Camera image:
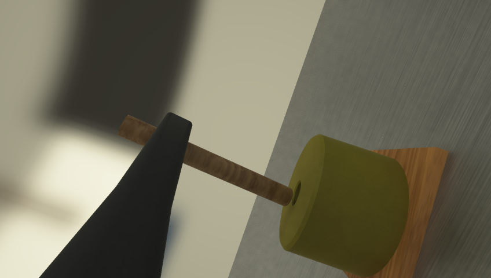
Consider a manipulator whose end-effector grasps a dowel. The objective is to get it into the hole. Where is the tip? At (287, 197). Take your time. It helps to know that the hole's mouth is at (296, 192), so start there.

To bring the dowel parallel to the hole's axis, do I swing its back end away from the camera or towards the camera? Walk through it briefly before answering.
If it were straight, the dowel would be seen about 80° from end-on
It's seen about 61° from end-on
Its back end leans 80 - 61 = 19° towards the camera, so its tip points away from the camera
Answer: away

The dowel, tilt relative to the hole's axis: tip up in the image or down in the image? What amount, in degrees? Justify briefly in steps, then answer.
Tip at (287, 197)
50 mm back along its center line: (192, 155)
If it were straight, that would be at (190, 164)
The difference has a component of 8.6 px up in the image
At about 2.18 px/mm, that's 8.6 / 2.18 = 3.9 mm
Its back end leans asin(3.9 / 50) = 4° that way, so its tip points down in the image
Answer: down, 4 degrees
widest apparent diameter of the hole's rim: 24 px
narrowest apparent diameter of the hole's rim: 5 px
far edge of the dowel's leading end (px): (283, 195)
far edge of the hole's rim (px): (293, 192)
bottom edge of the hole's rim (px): (292, 204)
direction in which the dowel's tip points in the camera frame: [0.87, 0.42, 0.26]
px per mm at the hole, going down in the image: 2.0
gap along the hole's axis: 3.9 mm
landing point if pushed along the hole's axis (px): (294, 199)
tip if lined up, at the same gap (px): (288, 190)
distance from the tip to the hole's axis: 3.7 mm
